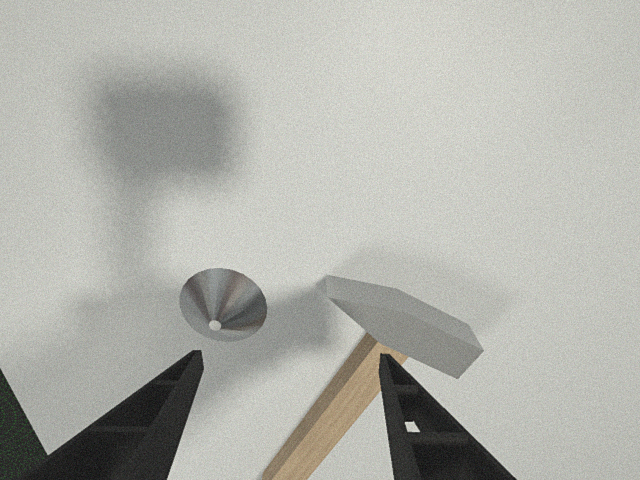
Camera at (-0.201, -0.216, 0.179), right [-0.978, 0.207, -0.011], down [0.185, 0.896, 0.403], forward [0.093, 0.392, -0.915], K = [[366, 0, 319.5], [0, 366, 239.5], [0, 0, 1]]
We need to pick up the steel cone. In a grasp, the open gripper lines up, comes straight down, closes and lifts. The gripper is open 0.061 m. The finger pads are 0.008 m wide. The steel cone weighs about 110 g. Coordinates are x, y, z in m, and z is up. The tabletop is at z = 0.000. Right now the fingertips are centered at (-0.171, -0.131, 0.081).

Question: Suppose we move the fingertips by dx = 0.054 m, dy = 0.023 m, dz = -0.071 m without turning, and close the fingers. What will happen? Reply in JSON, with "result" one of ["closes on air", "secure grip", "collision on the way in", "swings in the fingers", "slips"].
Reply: {"result": "slips"}

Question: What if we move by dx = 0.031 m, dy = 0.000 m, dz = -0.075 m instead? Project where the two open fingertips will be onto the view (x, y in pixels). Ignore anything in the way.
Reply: (191, 271) and (304, 273)

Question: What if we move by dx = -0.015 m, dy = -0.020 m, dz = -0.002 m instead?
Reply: (227, 300) and (415, 303)

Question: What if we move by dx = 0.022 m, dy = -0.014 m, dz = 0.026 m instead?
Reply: (80, 402) and (305, 406)

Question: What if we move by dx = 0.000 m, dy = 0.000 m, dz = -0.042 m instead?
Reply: (231, 294) and (366, 296)

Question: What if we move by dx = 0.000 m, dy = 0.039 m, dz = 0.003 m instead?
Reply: (235, 444) and (395, 447)

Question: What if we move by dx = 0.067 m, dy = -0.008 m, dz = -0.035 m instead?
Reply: (76, 312) and (214, 315)

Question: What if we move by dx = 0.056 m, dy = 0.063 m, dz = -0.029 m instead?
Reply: (156, 432) and (278, 435)
